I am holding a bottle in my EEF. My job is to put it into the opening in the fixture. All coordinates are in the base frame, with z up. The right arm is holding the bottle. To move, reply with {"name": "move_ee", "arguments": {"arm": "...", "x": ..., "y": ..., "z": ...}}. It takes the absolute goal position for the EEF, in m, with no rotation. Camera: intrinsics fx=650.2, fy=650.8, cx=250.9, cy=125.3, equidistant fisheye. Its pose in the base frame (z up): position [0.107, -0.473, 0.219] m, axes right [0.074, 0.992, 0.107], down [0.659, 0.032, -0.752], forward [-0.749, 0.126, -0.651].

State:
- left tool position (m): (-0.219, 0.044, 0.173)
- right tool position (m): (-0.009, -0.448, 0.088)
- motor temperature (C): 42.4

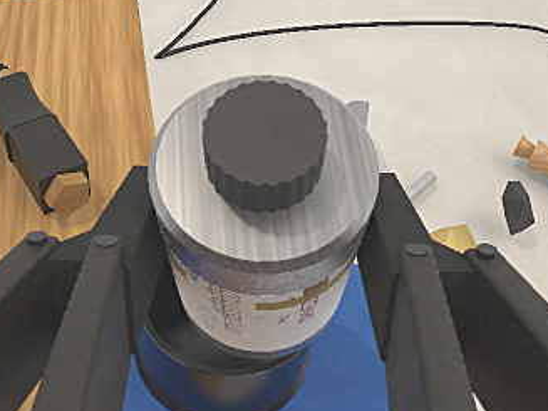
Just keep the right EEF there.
{"name": "move_ee", "arguments": {"arm": "right", "x": -0.009, "y": -0.448, "z": 0.088}}
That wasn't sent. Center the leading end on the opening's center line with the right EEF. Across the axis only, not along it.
{"name": "move_ee", "arguments": {"arm": "right", "x": -0.010, "y": -0.457, "z": 0.088}}
